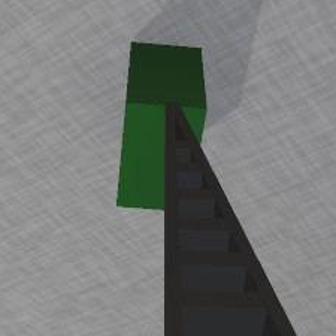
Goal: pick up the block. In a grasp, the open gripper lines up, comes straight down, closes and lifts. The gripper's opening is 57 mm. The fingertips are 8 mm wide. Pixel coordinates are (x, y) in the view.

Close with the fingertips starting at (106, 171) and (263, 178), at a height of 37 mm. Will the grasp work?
No.
